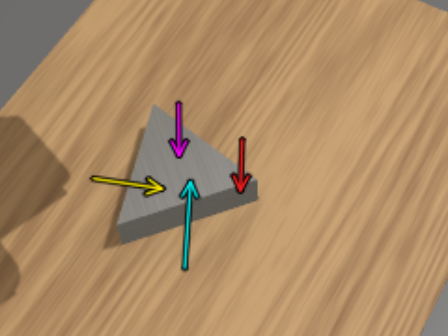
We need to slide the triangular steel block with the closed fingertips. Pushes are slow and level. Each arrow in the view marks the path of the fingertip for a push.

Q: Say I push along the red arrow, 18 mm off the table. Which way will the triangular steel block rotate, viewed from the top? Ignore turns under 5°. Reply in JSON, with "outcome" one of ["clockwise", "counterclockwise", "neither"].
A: {"outcome": "clockwise"}

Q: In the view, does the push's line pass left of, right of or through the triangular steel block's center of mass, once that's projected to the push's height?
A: Right of it

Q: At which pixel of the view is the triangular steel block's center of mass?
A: (177, 178)

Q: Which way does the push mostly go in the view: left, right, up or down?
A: down

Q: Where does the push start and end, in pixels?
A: From (242, 139) to (240, 190)
